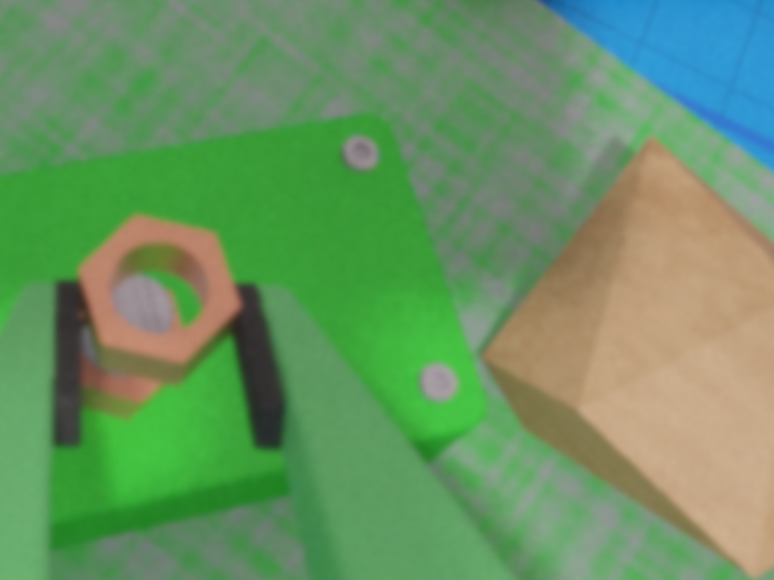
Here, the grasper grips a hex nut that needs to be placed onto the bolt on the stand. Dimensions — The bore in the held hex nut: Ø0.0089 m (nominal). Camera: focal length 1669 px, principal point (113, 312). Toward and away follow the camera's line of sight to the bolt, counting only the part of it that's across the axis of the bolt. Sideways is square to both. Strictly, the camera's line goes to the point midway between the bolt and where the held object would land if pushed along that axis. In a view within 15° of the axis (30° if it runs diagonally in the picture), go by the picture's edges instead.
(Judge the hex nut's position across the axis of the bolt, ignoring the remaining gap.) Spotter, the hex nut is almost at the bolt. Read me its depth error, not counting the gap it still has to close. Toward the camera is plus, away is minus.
+3.4 mm
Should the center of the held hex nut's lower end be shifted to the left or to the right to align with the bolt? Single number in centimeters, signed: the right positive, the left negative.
-0.19
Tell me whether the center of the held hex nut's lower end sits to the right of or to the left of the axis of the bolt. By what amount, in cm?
0.19 cm right
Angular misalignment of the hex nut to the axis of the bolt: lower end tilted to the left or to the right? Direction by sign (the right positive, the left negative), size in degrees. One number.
7
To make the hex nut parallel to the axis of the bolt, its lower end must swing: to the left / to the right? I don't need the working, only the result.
left
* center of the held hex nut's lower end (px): (154, 315)
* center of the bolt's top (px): (135, 309)
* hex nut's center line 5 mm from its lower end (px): (158, 295)
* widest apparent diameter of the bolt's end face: 78 px
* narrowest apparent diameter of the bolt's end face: 71 px
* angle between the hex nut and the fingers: 47 degrees
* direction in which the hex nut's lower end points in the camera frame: [-0.03, 0.37, 0.93]
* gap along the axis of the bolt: 0.87 cm
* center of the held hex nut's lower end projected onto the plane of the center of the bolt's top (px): (137, 346)
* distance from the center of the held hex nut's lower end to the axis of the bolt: 0.39 cm
